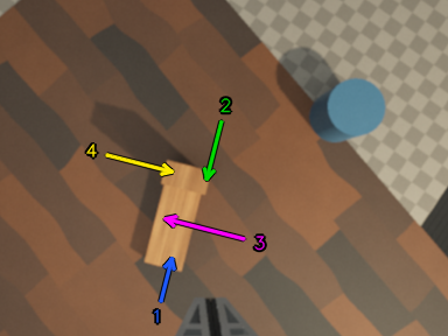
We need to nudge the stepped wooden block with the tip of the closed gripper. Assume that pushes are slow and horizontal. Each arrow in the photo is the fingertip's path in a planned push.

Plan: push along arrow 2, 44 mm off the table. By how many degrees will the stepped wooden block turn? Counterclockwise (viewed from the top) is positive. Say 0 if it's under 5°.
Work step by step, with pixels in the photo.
The push goes from (221, 121) to (206, 178).
In the photo, it goes mostly down.
The center of mass is at (179, 202).
The push's line passes right of the center of mass.
Pushing down, right of the center of mass, turns it clockwise.
Answer: -9
